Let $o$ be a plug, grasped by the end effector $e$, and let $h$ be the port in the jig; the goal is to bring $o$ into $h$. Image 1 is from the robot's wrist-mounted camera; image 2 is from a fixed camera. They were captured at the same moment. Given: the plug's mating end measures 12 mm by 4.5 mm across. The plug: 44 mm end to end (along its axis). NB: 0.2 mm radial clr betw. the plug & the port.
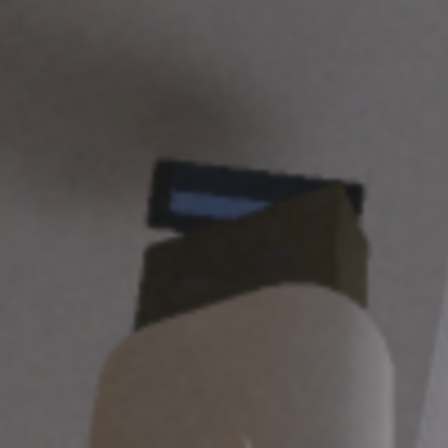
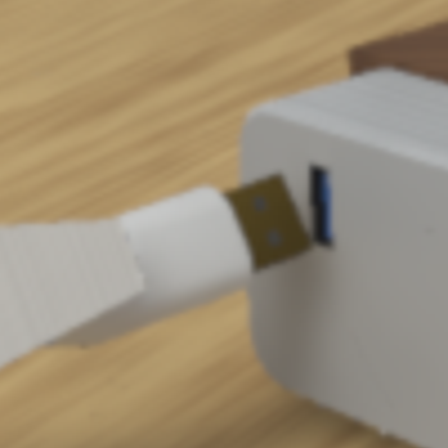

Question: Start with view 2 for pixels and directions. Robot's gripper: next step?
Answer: Swing the plug's rear end 2.2 degrees up in the image, pivoting on its tip. Twist it 30.2 degrees clockwise, as seen from its rear end. Move the plug 1 mm toward the camera. Then slide it straight in.

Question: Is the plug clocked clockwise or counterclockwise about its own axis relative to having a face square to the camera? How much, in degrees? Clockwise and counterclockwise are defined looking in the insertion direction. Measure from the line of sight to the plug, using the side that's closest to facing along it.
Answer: counterclockwise, 4.9 degrees
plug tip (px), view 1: (256, 244)
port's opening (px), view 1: (255, 205)
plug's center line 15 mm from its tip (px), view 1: (241, 412)
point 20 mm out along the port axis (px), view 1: (253, 432)
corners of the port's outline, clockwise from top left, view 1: (154, 157), (367, 183), (354, 253), (144, 228)
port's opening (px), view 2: (320, 206)
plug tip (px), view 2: (291, 213)
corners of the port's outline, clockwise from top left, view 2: (308, 162), (329, 169), (333, 250), (312, 243)
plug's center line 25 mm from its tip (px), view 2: (149, 265)
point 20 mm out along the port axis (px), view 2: (210, 241)
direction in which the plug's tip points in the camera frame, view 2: [0.83, -0.30, 0.46]
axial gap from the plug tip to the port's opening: 5 mm
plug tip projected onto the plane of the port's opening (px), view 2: (317, 205)
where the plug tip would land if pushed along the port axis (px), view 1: (257, 194)

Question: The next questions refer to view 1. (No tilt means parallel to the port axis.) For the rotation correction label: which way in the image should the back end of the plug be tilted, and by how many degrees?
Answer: Right, 2.7°

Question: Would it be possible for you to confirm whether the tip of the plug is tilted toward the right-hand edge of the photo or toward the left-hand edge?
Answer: It is tilted toward the right-hand edge.
